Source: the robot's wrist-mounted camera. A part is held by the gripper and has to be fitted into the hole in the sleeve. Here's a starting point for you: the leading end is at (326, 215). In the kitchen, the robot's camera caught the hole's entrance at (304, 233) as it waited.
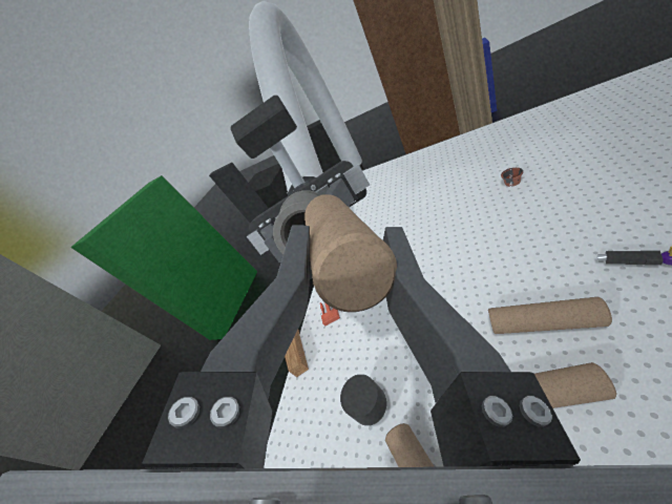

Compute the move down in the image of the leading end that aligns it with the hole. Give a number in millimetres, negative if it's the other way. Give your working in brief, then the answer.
Leading end at (326, 215), hole at (304, 233)
Gap along the axis ≈ 5.7 mm
Pushed straight in, it lands at (326, 214)
Its miss has a component of 19.2 px up in the image
Scale that way ≈ 1.43 px/mm
Offset = 19.2 / 1.43 = 13.4 mm
Answer: 13.4

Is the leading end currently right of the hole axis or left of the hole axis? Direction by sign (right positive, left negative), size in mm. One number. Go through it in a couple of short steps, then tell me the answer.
Leading end at (326, 215), hole at (304, 233)
Gap along the axis ≈ 5.7 mm
Pushed straight in, it lands at (326, 214)
Its miss has a component of 21.5 px right
Scale that way ≈ 1.46 px/mm
Offset = 21.5 / 1.46 = 14.7 mm
Answer: 14.7

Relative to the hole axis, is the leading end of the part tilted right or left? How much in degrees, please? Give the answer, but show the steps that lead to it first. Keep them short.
Leading end at (326, 215)
50 mm back along its center line: (336, 236)
If it were straight, that would be at (330, 237)
The difference has a component of 6.1 px right
At about 2.05 px/mm, that's 6.1 / 2.05 = 3.0 mm
Its tail end leans asin(3.0 / 50) = 3° that way, so its leading end points left
Answer: left, 3°
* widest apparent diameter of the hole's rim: 43 px
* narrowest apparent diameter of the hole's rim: 41 px
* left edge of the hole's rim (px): (283, 234)
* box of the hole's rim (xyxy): [283, 212, 326, 253]
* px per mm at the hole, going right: 1.5
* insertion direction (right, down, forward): [-0.08, -0.33, 0.94]
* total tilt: 3°
